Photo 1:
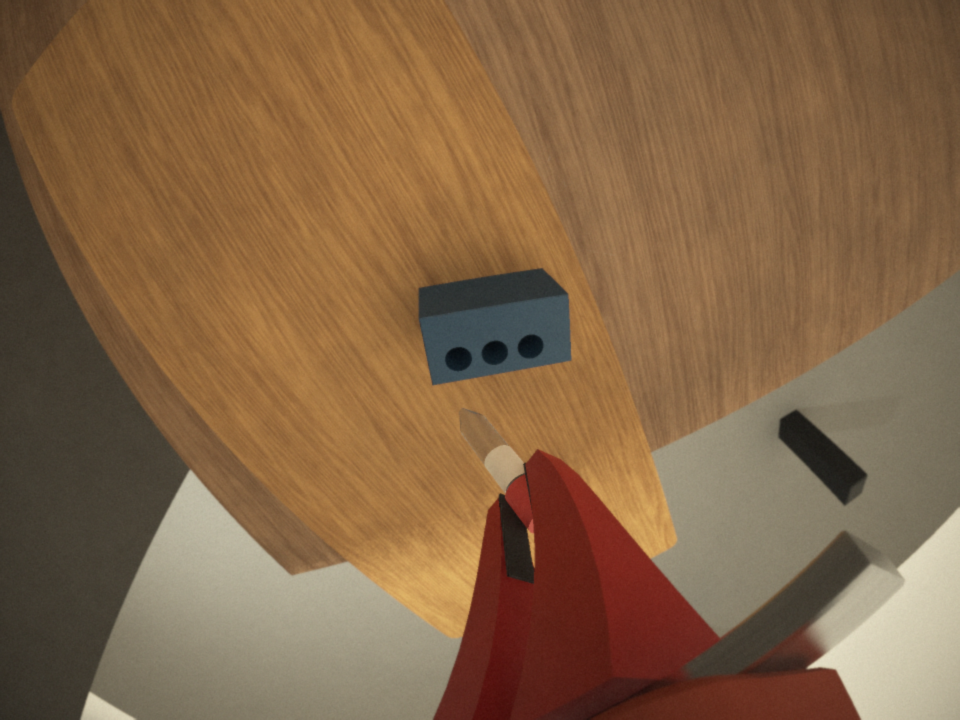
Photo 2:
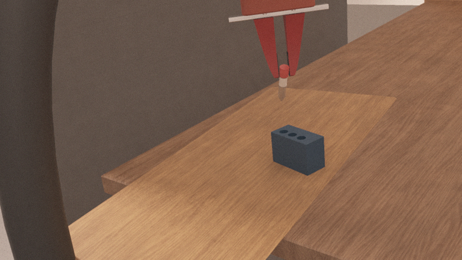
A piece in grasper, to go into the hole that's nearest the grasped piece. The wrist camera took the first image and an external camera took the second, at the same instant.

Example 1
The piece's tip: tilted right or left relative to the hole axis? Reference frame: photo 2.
Left
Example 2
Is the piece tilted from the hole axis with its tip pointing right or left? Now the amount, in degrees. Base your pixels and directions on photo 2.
Left, 7°
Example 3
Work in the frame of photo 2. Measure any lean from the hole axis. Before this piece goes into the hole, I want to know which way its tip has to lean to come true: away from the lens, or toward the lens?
Toward the lens
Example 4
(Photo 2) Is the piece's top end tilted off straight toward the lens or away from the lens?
Toward the lens, 19 degrees.
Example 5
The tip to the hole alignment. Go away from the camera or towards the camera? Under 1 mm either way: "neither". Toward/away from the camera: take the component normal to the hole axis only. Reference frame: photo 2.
Towards
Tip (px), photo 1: (462, 411)
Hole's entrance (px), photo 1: (458, 359)
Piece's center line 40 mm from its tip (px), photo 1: (521, 486)
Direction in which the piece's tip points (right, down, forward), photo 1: [-0.46, -0.47, 0.75]
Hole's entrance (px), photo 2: (283, 131)
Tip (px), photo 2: (281, 100)
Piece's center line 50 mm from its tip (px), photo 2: (284, 69)
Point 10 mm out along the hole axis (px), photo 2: (283, 124)
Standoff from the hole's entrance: 43.1 mm
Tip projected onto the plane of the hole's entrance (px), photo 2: (283, 130)
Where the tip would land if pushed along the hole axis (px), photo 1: (453, 357)
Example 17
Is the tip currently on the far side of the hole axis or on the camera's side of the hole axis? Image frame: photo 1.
Camera's side
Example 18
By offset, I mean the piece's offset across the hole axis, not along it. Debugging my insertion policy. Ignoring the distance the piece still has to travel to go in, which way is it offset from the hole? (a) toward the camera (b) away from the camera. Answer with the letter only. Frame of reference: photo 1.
a
